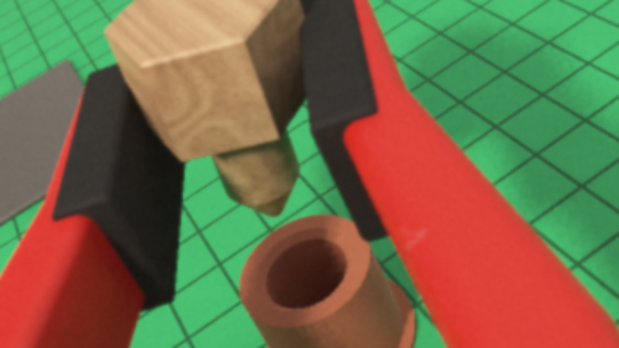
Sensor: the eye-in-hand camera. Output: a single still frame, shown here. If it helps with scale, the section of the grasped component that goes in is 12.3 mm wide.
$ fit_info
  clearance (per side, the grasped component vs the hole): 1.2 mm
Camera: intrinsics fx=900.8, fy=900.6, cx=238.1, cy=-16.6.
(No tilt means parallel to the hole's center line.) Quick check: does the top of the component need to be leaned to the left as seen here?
Yes.

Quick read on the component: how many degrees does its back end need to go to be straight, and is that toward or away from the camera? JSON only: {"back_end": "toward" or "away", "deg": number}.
{"back_end": "away", "deg": 2}

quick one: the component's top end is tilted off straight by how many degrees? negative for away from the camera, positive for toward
+2°

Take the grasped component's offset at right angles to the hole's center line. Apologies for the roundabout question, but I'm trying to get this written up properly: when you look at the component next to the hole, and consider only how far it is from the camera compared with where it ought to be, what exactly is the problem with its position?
It's too close to the camera
